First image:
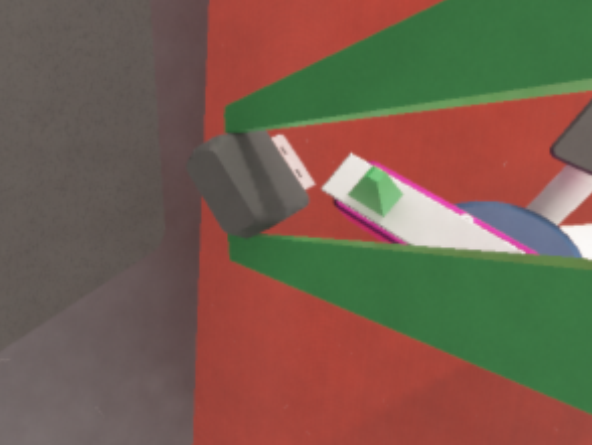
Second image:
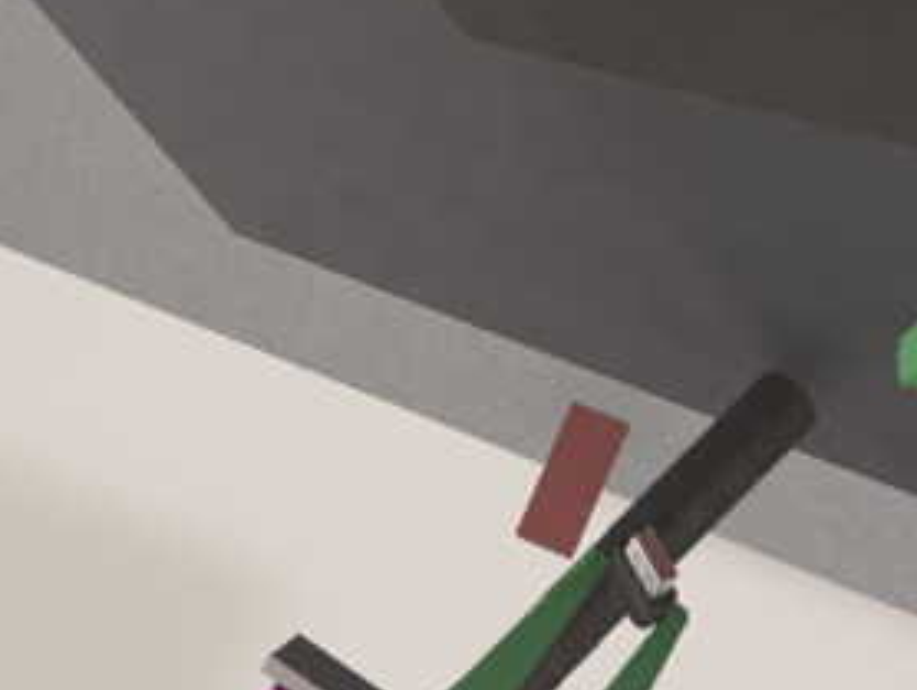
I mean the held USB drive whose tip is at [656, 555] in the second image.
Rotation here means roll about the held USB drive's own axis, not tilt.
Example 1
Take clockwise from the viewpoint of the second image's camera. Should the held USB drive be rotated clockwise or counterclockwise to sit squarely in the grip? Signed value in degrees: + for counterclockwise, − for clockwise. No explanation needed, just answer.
+27.2

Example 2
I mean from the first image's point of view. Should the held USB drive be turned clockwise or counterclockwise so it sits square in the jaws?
Clockwise

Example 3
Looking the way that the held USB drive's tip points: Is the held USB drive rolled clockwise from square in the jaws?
No
